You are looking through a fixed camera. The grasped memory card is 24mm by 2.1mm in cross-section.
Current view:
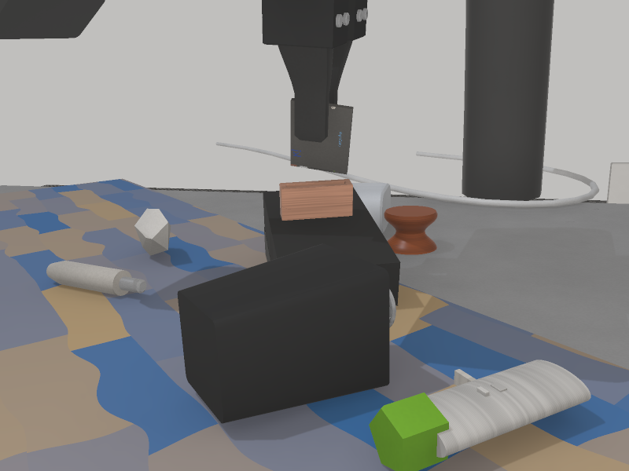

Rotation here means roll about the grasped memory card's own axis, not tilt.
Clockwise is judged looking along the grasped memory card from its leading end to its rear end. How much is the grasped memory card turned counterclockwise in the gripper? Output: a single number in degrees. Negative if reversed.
-9

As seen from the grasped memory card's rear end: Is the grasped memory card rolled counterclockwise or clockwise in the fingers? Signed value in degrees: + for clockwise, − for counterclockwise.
-9
